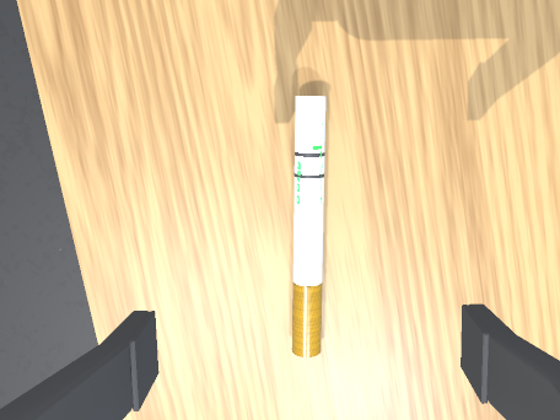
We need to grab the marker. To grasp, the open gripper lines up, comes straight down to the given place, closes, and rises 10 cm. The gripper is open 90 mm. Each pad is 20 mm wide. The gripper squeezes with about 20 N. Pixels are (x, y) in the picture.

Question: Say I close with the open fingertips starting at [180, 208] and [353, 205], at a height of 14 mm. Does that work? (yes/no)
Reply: no
